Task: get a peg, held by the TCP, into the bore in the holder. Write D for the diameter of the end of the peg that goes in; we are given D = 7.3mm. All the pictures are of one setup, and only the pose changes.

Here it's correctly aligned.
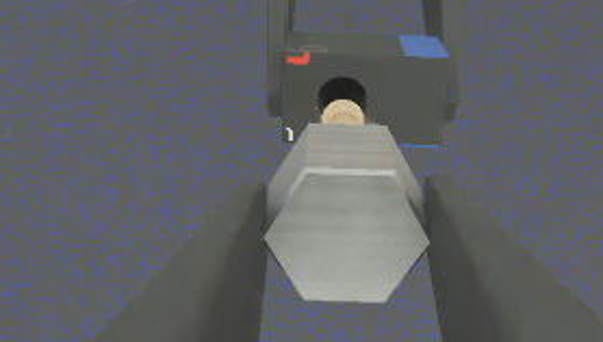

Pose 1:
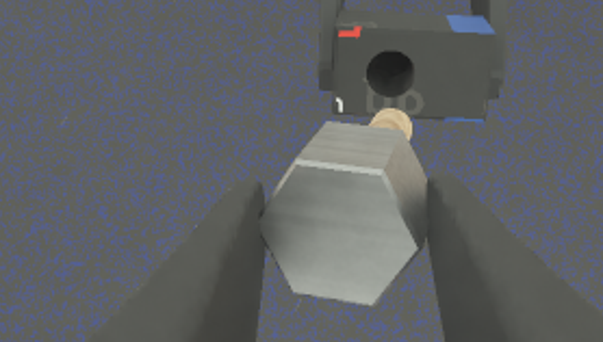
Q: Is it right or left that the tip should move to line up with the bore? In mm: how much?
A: 0 mm

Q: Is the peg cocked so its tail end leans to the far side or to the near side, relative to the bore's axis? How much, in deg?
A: Near side, 2°

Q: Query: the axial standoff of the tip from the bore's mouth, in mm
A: 18 mm

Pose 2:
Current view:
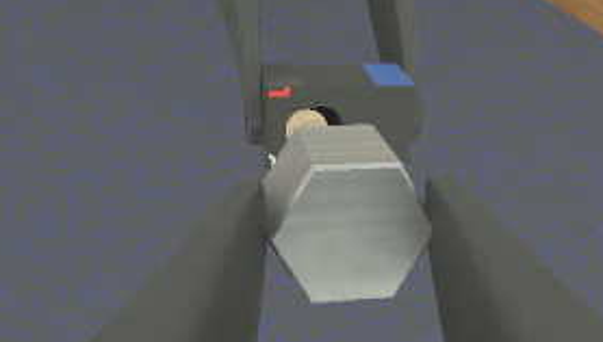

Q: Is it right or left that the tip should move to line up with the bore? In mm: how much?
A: Right, 3 mm

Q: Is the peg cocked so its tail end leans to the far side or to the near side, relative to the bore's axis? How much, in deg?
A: Near side, 2°

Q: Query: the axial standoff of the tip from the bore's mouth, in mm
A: 19 mm
